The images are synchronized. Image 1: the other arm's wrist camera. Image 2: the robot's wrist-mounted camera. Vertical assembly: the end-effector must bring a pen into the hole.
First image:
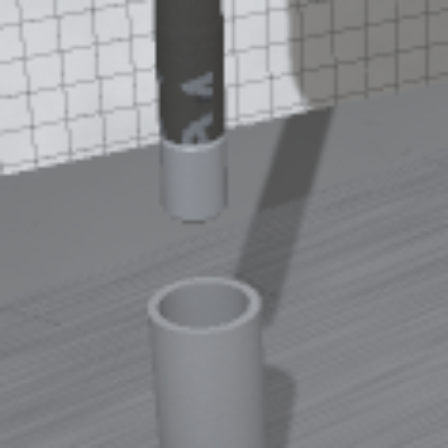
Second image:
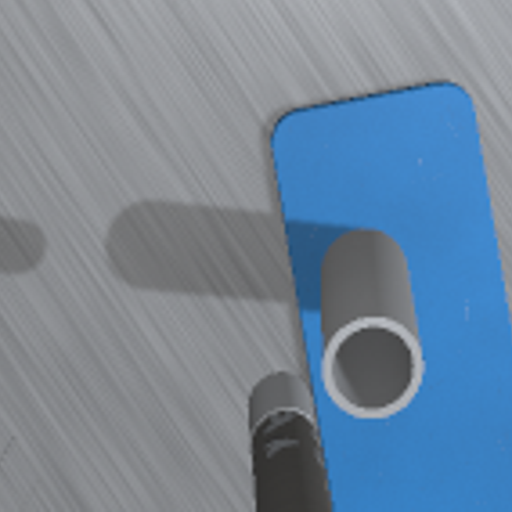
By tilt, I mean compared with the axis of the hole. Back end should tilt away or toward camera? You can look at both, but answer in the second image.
away

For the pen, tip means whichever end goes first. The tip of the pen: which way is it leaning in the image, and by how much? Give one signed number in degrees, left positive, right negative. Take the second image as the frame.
5°

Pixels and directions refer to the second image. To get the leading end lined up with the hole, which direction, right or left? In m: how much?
0.0161 m right

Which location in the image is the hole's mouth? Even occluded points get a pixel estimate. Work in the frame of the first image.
(203, 304)

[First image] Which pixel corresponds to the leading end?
(195, 208)

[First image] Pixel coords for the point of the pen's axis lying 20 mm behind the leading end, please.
(191, 98)

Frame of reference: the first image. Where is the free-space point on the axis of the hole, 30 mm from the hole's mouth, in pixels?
(191, 127)

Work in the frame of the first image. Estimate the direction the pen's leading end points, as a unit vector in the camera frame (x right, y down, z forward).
[0.04, 0.88, 0.48]

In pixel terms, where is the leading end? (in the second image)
(279, 401)

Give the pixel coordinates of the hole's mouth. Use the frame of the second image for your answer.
(372, 367)

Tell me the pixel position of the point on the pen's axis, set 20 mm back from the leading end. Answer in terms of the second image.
(286, 462)

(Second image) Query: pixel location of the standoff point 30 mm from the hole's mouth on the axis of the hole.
(381, 461)

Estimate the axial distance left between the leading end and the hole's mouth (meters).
0.0087

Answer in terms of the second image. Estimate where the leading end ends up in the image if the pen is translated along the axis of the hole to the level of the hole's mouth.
(280, 376)

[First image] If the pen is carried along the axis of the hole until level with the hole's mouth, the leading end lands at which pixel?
(198, 256)
